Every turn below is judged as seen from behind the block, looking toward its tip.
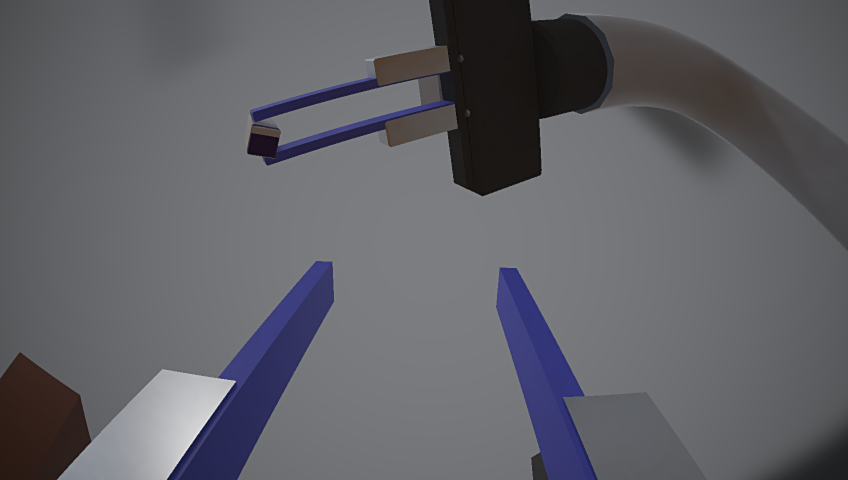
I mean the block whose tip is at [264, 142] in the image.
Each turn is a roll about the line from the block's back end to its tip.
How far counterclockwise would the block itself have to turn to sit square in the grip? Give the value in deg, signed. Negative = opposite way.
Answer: -27
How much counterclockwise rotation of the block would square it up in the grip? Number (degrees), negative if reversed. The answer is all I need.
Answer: -27
